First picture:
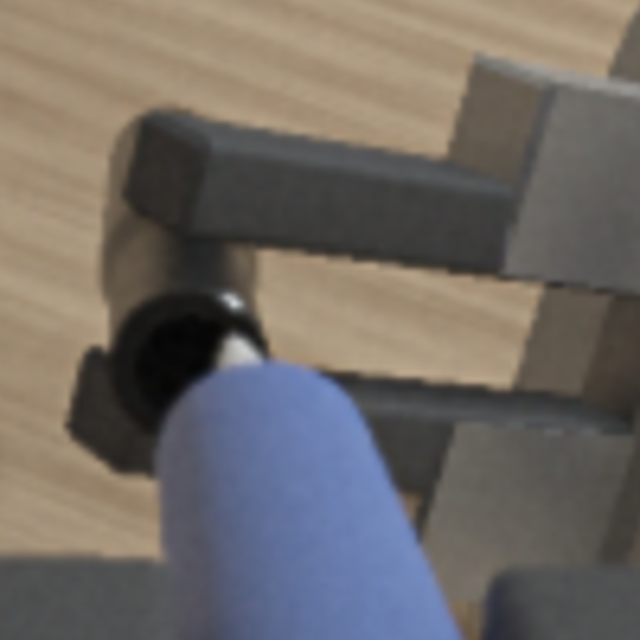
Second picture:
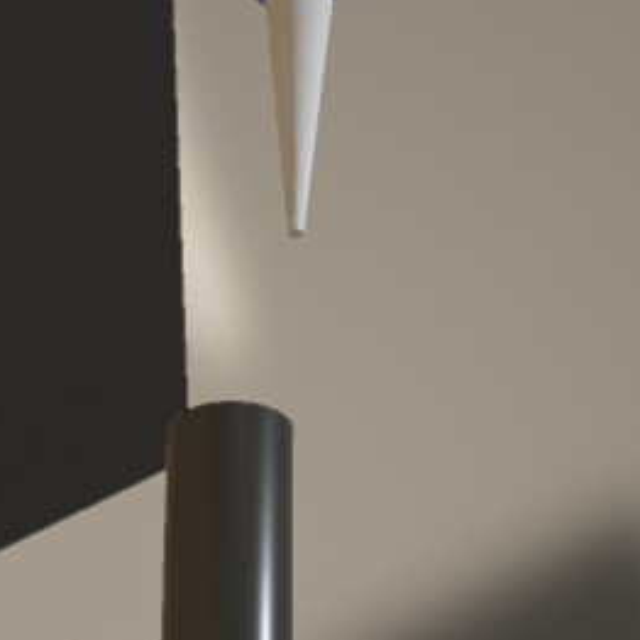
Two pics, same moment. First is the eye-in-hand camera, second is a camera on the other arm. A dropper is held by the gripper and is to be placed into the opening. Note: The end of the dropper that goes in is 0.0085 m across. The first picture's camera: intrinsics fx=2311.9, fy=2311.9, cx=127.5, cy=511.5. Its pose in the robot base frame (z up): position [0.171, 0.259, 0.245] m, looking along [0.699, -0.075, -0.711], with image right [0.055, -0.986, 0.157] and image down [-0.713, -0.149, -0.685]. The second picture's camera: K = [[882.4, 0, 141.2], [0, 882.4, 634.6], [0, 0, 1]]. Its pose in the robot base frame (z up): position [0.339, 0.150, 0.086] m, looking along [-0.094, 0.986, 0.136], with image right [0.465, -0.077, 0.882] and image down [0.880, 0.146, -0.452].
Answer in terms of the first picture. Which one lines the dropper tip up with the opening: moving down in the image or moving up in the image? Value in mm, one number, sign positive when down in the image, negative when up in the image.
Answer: 6
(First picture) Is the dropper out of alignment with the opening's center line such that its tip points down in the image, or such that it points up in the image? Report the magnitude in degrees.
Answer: 0 degrees
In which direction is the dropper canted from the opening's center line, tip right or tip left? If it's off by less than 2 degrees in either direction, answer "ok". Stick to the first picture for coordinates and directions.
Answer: ok
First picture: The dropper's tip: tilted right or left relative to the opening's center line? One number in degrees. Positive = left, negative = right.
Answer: 0
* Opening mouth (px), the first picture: (189,368)
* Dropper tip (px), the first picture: (235,348)
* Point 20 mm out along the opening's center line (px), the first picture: (194,424)
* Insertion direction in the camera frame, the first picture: [0.00, -0.27, 0.96]
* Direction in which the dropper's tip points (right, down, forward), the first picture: [0.00, -0.26, 0.96]
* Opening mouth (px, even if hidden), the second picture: (230,427)
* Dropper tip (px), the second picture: (295,233)
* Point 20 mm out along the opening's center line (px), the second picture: (233,262)
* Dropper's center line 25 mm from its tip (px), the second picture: (298,42)
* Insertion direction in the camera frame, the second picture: [-0.04, 0.98, -0.19]
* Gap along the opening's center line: 23 mm
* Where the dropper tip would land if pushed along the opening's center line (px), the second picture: (294,424)
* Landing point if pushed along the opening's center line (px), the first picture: (224,292)
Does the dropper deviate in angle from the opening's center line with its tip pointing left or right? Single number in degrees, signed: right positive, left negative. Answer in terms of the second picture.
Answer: -1
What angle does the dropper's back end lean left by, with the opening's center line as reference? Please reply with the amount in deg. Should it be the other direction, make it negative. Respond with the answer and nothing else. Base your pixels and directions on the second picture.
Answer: -1
